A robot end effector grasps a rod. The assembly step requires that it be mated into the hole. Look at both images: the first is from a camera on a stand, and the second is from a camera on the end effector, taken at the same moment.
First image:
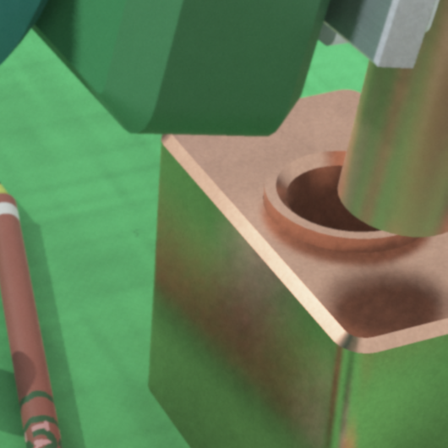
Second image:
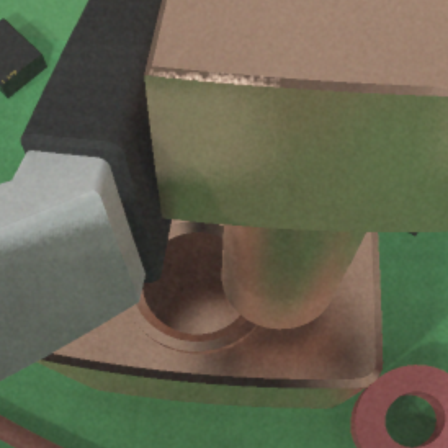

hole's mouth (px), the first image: x=350, y=190
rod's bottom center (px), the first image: x=400, y=199
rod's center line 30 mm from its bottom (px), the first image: x=440, y=51
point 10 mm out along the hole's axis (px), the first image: x=355, y=143
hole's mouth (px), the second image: x=196, y=279
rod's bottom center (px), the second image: x=279, y=276
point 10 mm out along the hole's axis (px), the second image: x=191, y=265
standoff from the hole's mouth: 8.6 mm
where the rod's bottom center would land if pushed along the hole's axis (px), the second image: x=278, y=287
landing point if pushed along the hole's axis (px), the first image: x=394, y=239
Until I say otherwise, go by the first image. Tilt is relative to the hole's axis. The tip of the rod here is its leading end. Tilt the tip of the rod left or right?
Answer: Right
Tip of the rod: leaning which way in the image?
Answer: Left
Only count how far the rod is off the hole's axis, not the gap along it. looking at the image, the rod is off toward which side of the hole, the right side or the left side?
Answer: the right side
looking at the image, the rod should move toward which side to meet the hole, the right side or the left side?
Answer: the left side
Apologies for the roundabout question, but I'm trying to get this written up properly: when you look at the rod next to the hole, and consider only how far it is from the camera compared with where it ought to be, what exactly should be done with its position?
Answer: Move it farther from the camera
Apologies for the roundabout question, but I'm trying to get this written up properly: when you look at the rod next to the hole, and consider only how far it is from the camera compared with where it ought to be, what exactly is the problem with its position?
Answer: It's too close to the camera
